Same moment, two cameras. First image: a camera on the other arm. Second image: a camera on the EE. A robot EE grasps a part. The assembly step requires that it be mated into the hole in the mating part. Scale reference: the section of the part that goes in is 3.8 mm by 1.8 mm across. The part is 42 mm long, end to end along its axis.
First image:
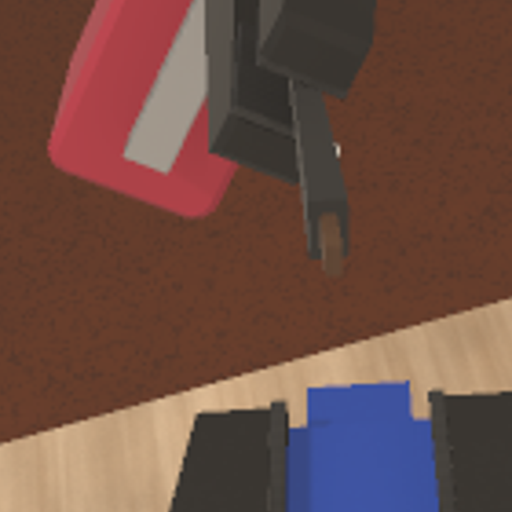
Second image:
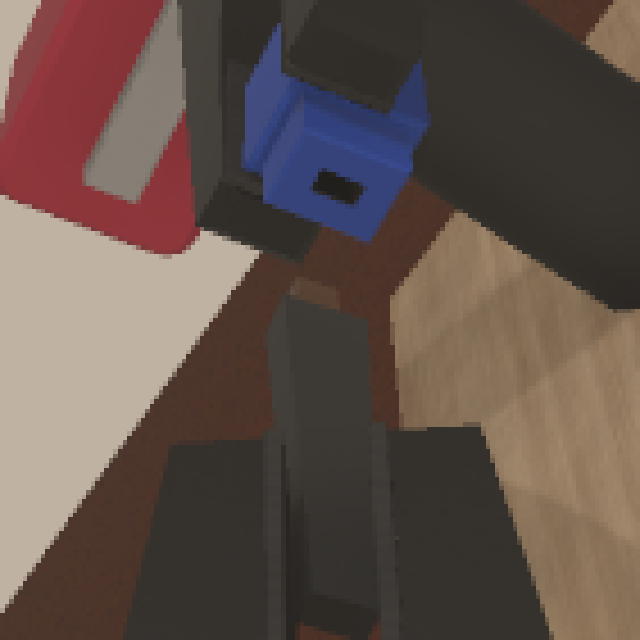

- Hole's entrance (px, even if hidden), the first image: (362, 429)
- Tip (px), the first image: (334, 261)
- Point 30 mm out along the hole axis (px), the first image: (354, 246)
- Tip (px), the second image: (313, 291)
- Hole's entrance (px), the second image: (338, 188)
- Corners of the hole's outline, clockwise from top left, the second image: (322, 170), (363, 186), (353, 205), (312, 189)
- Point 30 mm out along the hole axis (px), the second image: (349, 385)
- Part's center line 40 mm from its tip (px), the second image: (337, 594)
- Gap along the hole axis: 21.6 mm
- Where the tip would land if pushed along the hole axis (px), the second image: (308, 156)
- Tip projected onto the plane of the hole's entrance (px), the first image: (337, 397)
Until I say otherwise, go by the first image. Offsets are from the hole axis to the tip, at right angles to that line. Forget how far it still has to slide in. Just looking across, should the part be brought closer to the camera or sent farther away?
farther away
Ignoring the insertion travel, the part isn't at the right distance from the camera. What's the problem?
It's too close to the camera.
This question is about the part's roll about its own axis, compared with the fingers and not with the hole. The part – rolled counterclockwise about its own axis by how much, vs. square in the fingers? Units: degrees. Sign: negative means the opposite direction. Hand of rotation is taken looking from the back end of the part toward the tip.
-26
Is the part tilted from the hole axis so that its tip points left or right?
Right
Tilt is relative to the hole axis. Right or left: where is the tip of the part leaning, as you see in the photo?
right
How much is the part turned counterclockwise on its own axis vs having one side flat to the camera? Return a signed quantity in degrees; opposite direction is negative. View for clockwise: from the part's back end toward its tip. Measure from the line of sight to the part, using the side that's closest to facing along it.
7
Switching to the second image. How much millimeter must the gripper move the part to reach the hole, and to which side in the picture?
2.6 mm to the right
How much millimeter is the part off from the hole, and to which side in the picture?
2.6 mm to the left
